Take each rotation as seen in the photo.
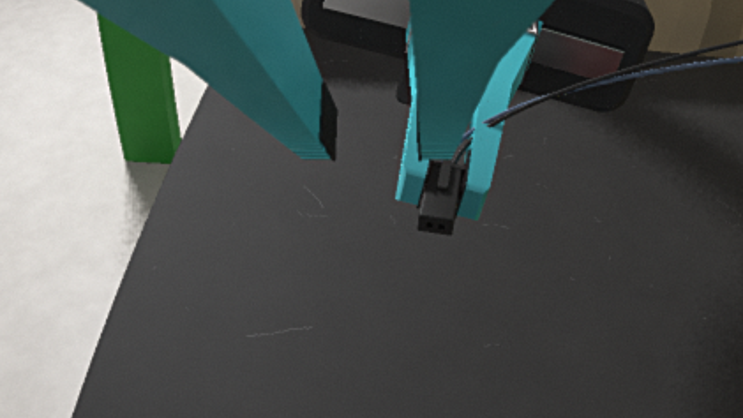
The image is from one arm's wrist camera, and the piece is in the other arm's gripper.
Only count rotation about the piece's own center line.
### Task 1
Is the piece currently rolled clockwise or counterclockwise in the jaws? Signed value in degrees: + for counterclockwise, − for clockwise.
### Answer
7.6
